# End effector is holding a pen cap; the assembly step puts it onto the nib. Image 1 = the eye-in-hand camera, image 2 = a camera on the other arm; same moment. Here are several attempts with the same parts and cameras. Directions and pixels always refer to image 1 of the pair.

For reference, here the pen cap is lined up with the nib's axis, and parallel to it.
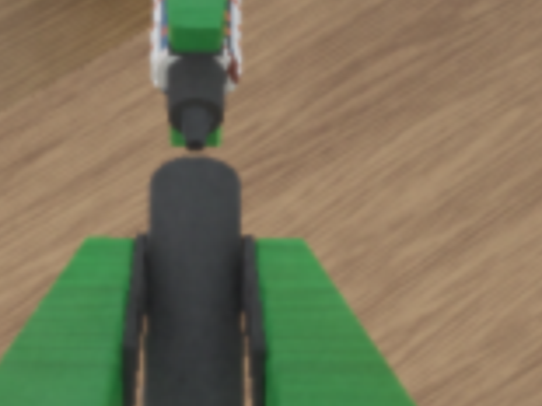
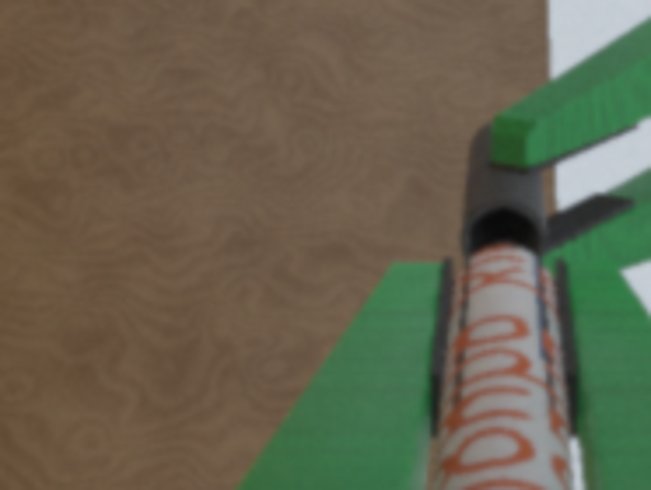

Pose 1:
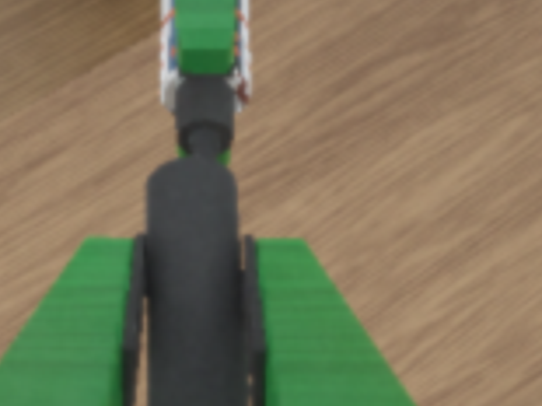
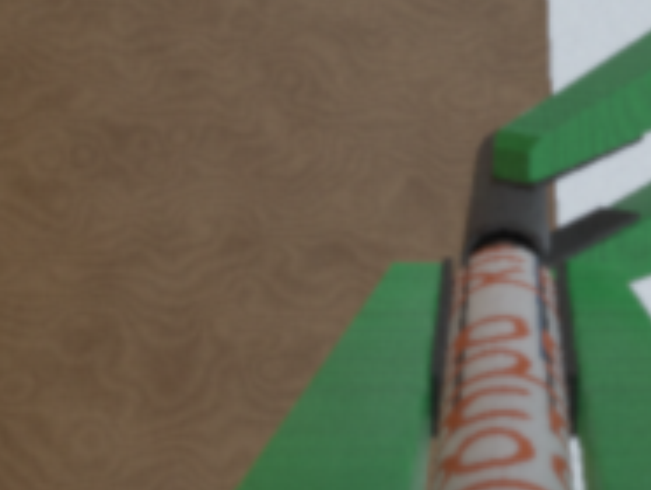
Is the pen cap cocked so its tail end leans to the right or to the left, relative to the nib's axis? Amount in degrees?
2° right
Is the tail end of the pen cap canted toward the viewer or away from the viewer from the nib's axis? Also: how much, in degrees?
1° toward
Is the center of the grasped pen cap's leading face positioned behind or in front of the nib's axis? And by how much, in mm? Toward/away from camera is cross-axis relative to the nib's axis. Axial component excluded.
0.1 mm in front

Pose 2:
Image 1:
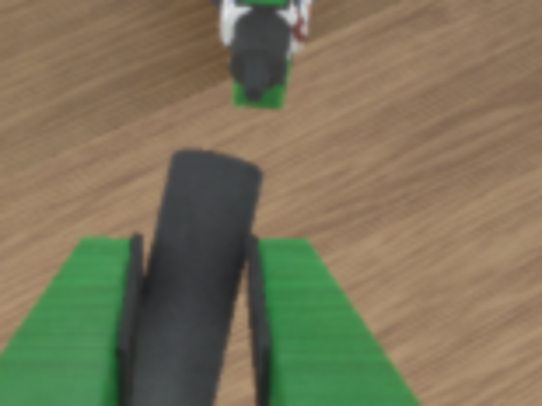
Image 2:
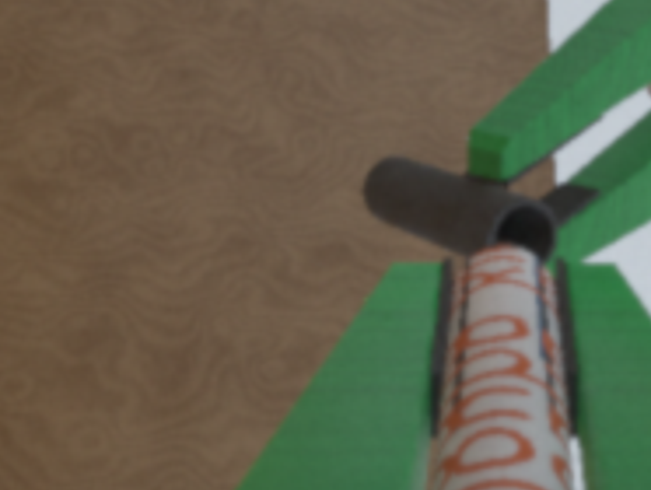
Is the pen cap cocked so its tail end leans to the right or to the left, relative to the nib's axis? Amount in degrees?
3° left
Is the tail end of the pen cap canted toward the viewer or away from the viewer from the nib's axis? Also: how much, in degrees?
30° away
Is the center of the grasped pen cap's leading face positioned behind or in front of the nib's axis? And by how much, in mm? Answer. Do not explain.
2.7 mm in front

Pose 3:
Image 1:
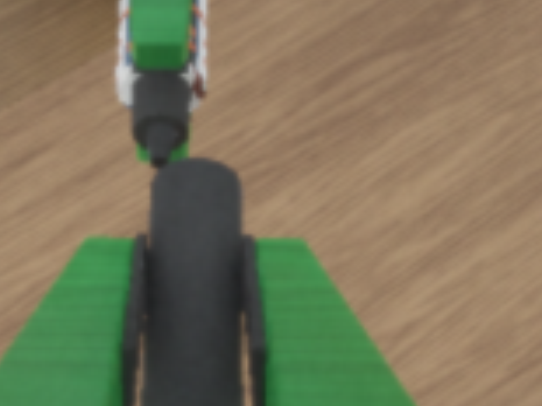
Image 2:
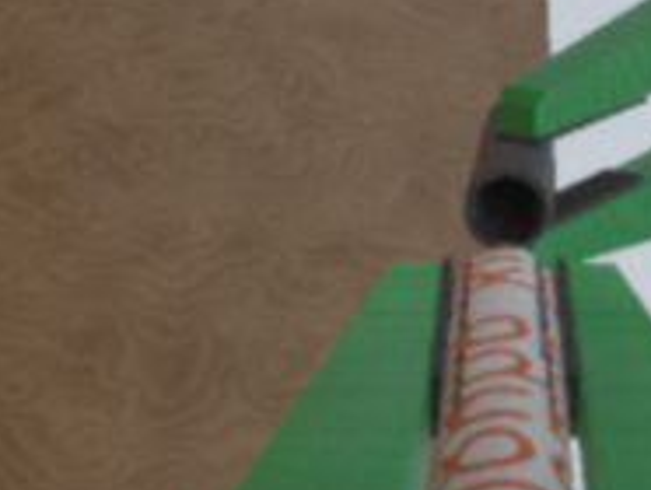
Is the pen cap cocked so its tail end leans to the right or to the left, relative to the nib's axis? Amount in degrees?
1° left
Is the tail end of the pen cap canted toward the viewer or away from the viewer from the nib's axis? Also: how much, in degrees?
3° toward
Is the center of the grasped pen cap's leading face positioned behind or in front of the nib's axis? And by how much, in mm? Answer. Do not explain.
0.6 mm in front

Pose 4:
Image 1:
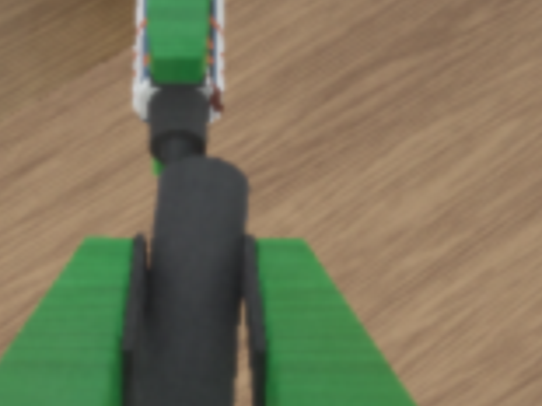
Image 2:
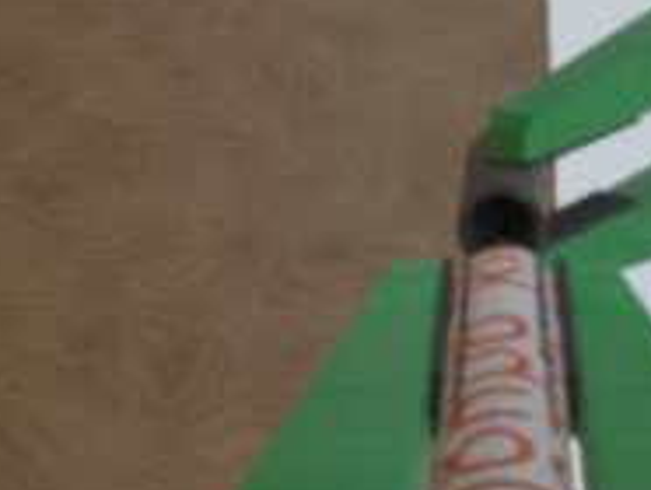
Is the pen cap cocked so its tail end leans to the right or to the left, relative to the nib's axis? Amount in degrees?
4° left
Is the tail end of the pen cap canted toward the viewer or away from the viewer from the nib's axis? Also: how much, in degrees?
0°
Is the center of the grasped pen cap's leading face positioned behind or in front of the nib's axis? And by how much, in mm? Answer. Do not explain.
0.4 mm behind
